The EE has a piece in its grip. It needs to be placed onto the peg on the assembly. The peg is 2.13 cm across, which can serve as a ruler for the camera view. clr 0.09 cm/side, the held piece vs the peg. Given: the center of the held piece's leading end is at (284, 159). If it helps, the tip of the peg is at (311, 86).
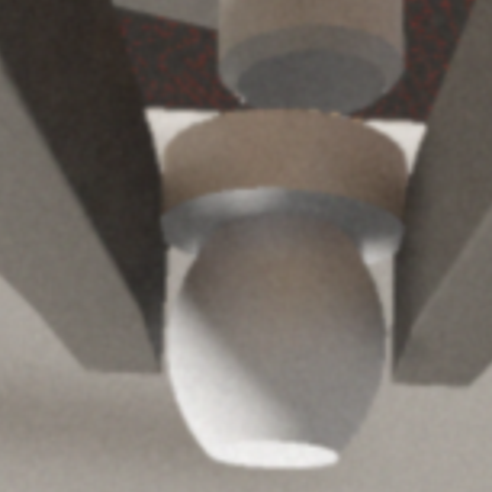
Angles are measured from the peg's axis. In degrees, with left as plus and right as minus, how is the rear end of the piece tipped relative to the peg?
+2.5°
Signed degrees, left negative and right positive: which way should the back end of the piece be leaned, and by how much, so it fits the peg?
+2.5°
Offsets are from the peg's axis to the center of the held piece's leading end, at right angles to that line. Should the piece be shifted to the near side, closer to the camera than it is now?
Yes
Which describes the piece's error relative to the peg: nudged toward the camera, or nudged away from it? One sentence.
It's nudged away from the camera.
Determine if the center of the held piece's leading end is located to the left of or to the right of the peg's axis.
Left
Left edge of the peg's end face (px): (236, 87)
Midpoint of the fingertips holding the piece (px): (278, 300)
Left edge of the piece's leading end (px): (163, 156)
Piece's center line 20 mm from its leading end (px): (277, 325)
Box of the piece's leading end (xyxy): [163, 107, 406, 202]
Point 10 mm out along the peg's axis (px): (311, 166)
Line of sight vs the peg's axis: 63.5 degrees
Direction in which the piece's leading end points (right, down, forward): [0.05, -0.97, 0.25]
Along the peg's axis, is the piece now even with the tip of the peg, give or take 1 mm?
No
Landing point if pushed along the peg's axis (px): (284, 93)
